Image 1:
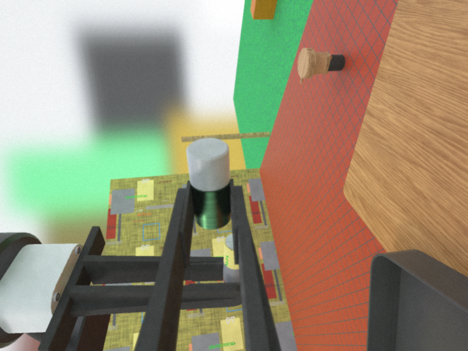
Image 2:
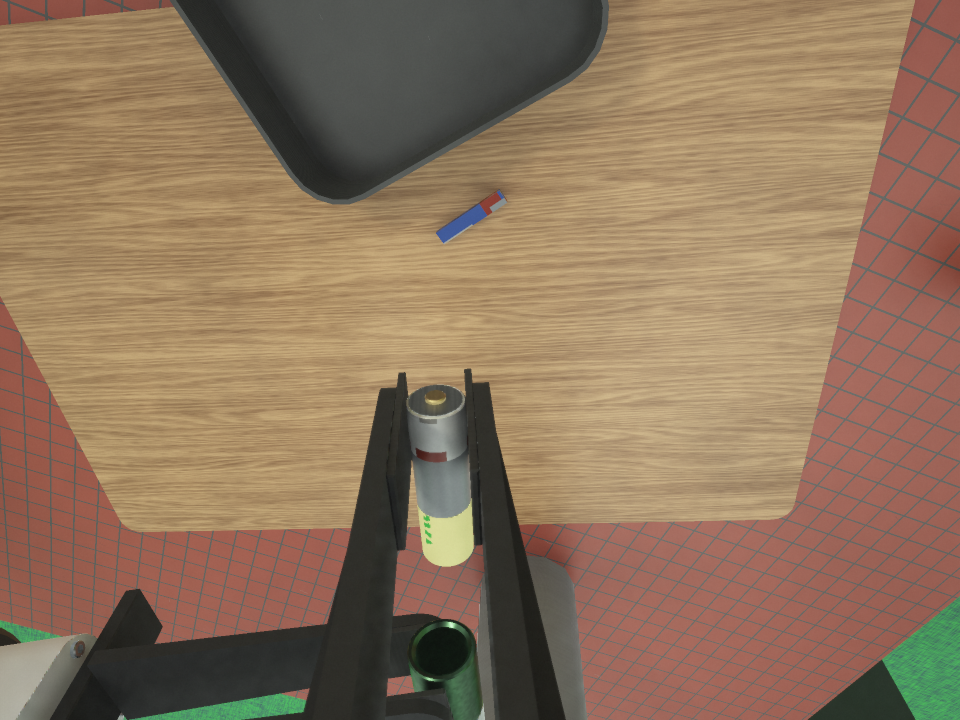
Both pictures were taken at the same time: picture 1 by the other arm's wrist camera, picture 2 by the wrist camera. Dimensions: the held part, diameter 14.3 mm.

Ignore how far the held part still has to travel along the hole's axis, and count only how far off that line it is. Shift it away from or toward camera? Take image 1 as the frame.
Toward

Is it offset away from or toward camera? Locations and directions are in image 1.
Away

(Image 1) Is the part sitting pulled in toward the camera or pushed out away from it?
Pushed out away from the camera, 4.4 mm.

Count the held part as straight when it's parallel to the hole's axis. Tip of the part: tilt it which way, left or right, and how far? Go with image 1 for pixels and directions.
3° to the left

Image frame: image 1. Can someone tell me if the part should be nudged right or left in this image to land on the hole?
It should be nudged left.

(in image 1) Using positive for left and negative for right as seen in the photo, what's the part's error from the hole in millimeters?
-12.4 mm

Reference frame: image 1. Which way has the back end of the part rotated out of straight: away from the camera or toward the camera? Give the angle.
Away from the camera, 2°

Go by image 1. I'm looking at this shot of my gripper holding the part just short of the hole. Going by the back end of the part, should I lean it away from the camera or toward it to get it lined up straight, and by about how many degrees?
Toward the camera, 2°

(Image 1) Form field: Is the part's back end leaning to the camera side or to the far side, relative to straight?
The back end leans 2° to the far side.
